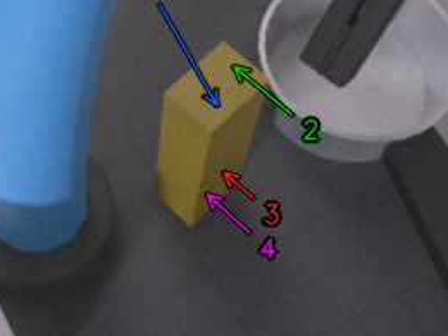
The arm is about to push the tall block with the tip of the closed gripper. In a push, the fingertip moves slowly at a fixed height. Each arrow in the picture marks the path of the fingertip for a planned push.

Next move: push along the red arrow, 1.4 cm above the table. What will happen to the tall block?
It slides, and turns counterclockwise by about 35° (seen from above).
